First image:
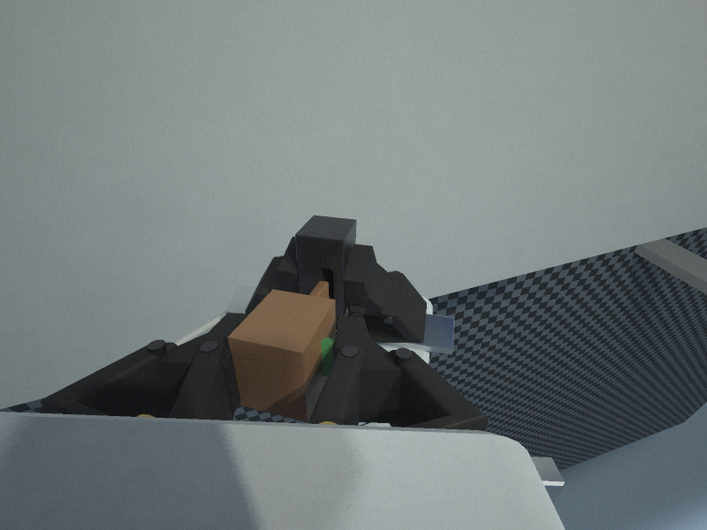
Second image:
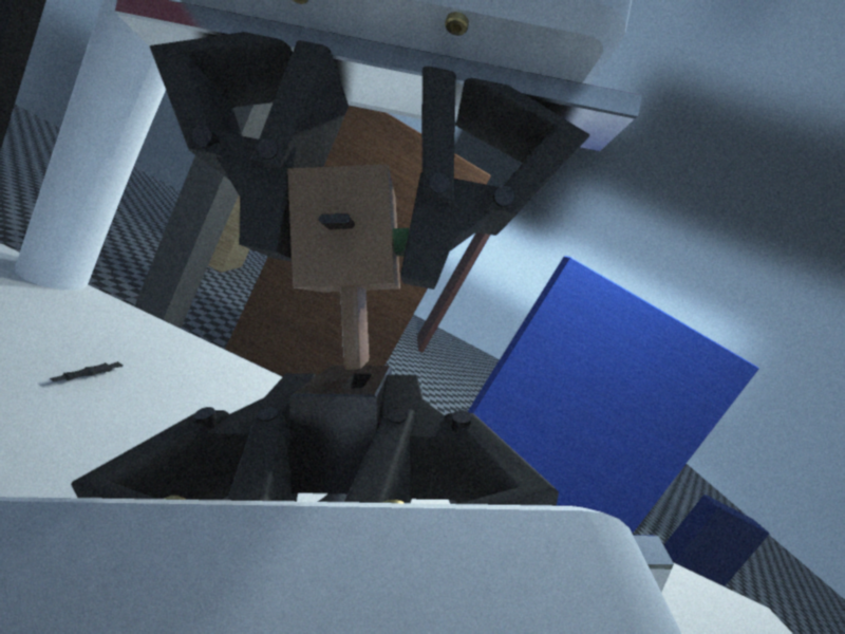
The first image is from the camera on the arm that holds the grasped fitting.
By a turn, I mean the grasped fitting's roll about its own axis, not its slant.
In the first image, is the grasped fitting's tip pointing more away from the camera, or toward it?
Away
